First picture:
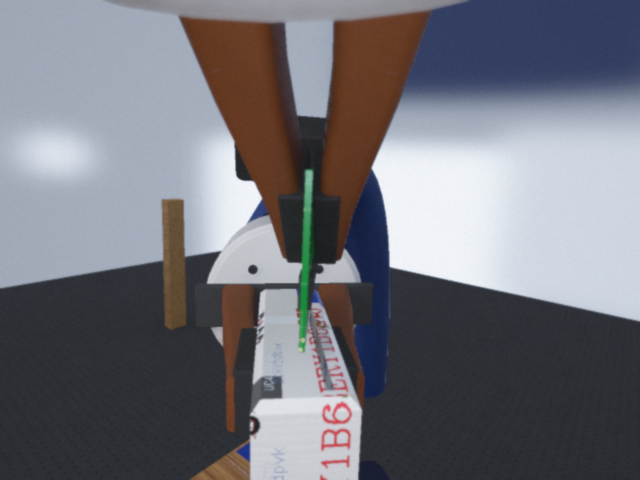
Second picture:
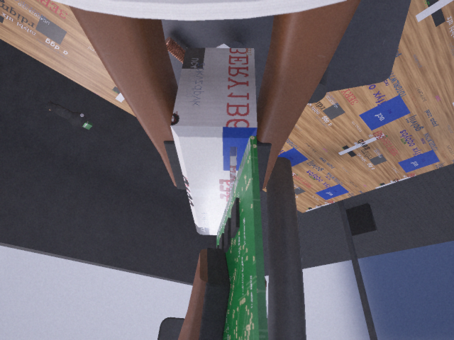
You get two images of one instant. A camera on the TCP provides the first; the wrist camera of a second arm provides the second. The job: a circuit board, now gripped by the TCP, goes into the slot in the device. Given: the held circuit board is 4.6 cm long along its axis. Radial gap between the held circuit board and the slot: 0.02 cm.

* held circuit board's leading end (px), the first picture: (309,304)
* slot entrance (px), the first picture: (313,327)
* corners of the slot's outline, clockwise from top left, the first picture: (302,292), (307,292), (333,388), (325,388)
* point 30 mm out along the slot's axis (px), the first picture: (316,233)
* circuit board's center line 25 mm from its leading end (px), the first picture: (312,231)
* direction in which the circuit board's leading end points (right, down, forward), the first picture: [-0.05, 0.98, 0.19]
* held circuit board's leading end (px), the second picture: (230,197)
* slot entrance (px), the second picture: (232,201)
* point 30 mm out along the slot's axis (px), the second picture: (230,282)
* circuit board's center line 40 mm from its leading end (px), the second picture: (230,327)
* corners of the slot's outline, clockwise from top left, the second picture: (230,148), (237,148), (233,233), (229,233)
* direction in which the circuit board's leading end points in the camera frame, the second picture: [0.02, -0.83, 0.55]
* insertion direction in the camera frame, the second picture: [0.04, -0.83, 0.56]
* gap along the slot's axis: 3.9 mm
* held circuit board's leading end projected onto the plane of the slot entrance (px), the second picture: (231,188)
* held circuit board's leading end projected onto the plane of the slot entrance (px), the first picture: (309,314)
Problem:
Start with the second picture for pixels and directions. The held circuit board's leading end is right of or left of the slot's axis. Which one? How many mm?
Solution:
left, 0.5 mm
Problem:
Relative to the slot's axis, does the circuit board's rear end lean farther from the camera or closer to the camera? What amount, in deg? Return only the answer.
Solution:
farther, 0.5 degrees
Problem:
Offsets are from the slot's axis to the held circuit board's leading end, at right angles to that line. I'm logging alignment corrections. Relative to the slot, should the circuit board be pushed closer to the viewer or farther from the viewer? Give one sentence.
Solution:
It should be pushed farther from the viewer.
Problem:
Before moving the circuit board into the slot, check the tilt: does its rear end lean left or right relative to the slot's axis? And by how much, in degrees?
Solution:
right, 1.1 degrees
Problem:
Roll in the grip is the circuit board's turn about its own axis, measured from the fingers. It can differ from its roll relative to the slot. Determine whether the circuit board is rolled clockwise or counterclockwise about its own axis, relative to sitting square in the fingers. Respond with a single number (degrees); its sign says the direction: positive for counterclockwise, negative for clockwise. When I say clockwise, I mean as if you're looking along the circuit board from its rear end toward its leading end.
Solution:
0.0
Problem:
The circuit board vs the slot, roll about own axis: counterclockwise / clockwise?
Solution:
clockwise
